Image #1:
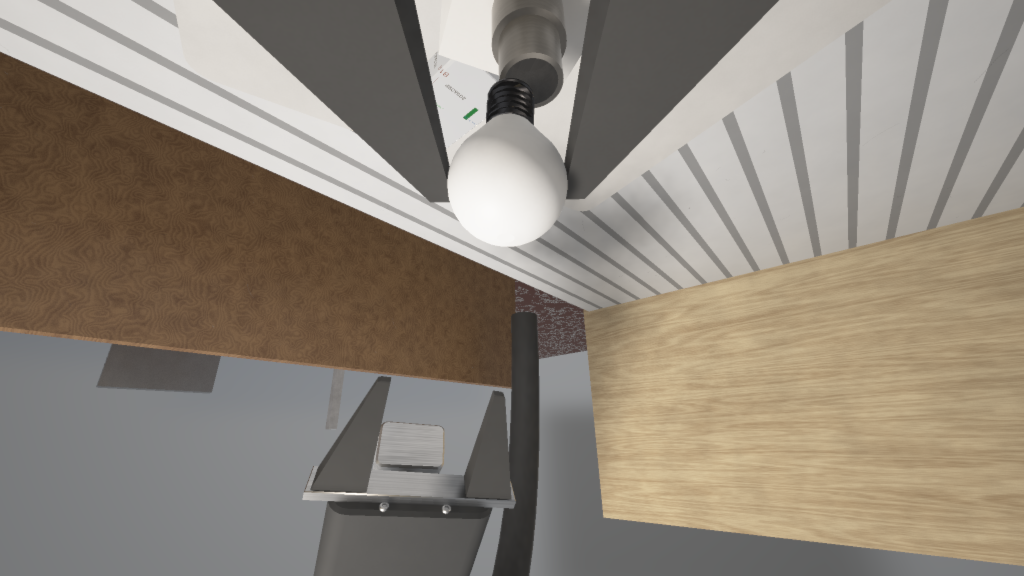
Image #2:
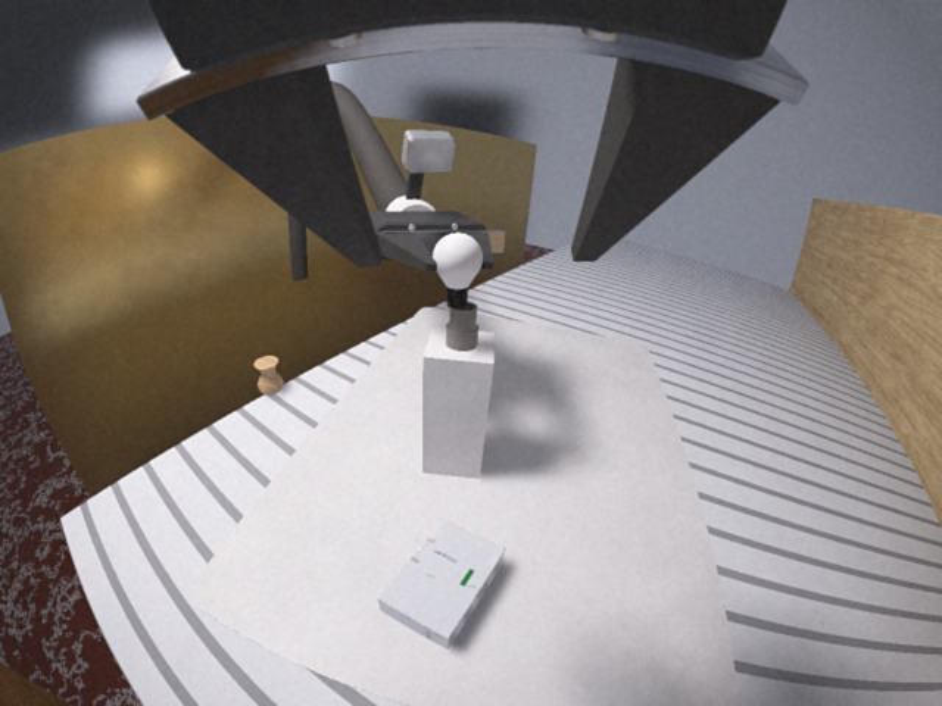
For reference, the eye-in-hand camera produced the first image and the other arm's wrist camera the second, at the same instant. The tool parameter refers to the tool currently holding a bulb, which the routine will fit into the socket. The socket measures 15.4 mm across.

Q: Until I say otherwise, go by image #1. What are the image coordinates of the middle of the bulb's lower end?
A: (510, 97)
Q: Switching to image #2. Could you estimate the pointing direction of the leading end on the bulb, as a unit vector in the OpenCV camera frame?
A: [-0.03, 0.89, 0.46]
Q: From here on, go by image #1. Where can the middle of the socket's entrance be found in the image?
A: (531, 82)
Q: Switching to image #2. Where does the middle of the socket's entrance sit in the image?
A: (464, 305)
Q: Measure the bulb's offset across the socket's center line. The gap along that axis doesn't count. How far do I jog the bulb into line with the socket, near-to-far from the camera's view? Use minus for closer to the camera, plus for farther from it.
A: +5 mm
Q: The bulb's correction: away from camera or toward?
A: Away from the camera.
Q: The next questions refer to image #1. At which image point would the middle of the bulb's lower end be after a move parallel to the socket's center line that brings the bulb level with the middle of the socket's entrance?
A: (510, 92)
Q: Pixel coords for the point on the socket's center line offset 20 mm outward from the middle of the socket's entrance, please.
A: (534, 137)
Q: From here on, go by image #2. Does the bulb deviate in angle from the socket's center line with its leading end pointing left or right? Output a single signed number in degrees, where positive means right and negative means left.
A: 3.3
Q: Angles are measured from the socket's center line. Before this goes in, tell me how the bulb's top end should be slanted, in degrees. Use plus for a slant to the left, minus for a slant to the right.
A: -3.3°
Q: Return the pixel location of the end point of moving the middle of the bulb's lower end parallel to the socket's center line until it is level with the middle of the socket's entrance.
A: (457, 308)
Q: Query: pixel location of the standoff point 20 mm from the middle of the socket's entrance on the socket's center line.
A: (466, 277)
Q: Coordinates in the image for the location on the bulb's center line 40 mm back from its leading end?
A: (457, 245)
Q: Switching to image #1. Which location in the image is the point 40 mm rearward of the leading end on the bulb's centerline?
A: (506, 212)
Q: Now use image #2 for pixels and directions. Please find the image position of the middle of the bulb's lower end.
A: (457, 305)
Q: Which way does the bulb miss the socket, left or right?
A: left
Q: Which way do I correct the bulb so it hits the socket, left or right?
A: right
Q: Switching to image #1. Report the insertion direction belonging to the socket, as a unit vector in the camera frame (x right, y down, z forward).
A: [-0.02, -0.93, 0.36]
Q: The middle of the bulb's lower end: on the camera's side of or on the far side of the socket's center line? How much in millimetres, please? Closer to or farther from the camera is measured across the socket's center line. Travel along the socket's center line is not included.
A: Far side, 3 mm
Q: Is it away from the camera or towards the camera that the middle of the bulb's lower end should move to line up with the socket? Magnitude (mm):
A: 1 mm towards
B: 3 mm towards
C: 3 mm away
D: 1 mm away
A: B
